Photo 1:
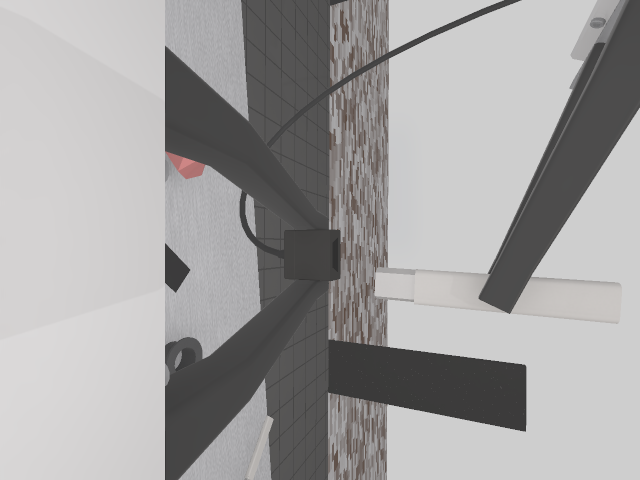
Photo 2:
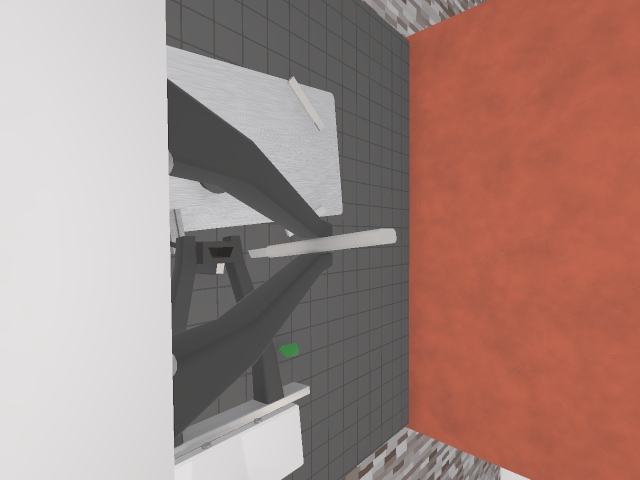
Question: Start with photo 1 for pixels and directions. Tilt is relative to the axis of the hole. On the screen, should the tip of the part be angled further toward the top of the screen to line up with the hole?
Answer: No
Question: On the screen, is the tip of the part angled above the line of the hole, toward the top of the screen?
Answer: Yes
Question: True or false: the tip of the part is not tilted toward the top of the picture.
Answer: False
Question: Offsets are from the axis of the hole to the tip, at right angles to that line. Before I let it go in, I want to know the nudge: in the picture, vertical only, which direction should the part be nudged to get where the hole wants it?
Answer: Up
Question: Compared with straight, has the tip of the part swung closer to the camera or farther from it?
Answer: closer
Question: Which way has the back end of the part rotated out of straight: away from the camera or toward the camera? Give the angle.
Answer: Away from the camera, 7°
